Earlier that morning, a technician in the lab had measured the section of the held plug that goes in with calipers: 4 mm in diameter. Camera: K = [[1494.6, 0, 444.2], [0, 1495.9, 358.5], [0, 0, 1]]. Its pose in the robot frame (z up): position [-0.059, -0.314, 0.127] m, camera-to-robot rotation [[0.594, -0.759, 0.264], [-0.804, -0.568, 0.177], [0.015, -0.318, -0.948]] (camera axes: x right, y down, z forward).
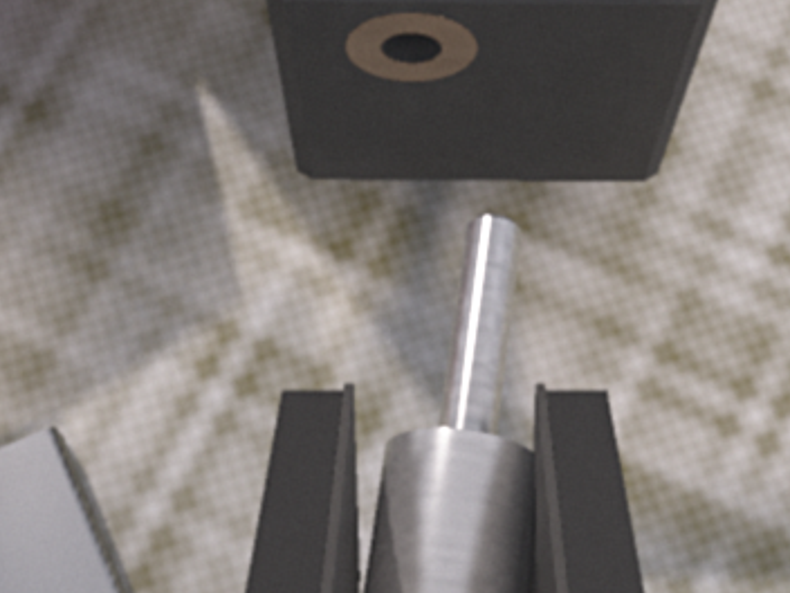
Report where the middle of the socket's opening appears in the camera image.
[411, 48]
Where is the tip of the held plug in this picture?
[494, 223]
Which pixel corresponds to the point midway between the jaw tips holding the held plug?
[444, 484]
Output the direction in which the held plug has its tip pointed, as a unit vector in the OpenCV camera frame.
[0.13, -0.91, 0.40]
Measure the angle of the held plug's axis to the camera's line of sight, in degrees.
61°
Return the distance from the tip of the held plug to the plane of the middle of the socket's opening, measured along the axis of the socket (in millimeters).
12.0 mm
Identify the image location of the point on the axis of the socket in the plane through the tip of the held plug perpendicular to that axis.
[410, 200]
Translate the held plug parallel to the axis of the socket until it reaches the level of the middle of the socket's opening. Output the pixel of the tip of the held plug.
[492, 75]
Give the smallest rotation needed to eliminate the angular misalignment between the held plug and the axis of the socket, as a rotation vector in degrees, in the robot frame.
[3, -4, 7]
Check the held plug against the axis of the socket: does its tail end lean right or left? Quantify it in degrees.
Left, 7°
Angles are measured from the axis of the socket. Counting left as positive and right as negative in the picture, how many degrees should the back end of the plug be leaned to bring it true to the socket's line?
-7°
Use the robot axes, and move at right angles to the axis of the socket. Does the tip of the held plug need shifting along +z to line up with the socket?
Yes
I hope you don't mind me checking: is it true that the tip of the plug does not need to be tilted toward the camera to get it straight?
No
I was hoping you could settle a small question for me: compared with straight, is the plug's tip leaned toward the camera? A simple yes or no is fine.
No
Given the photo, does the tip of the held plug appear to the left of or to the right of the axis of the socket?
Right
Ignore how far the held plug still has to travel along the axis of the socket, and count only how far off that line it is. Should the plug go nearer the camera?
Yes
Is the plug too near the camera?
No
